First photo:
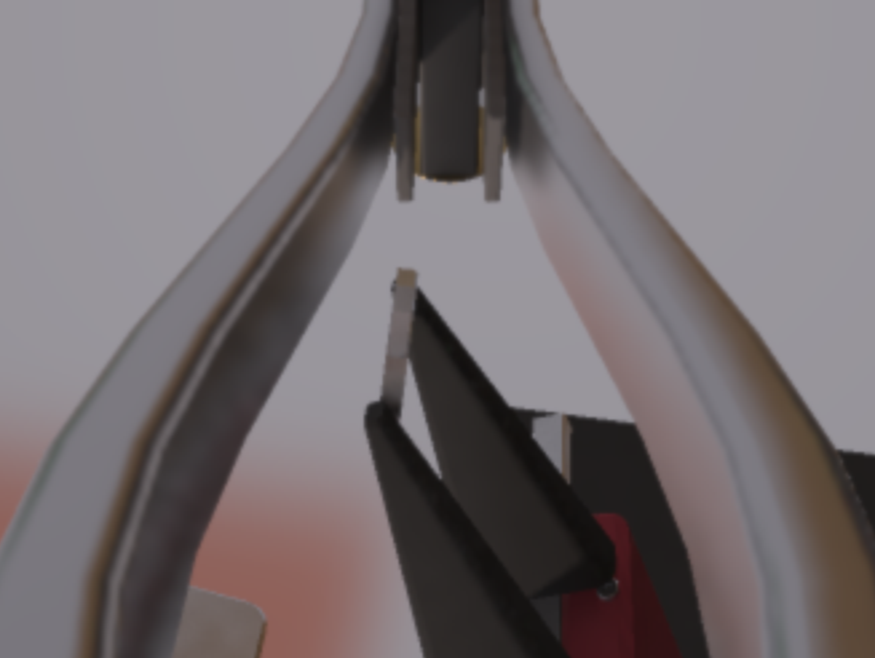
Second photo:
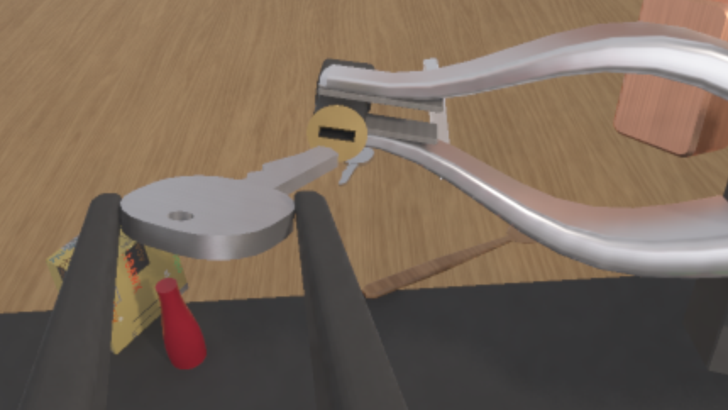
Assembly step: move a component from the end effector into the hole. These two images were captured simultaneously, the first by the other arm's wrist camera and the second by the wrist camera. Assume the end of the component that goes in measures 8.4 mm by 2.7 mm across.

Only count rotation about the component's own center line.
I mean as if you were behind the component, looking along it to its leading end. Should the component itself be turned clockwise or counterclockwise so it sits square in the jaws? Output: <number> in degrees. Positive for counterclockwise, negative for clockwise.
3
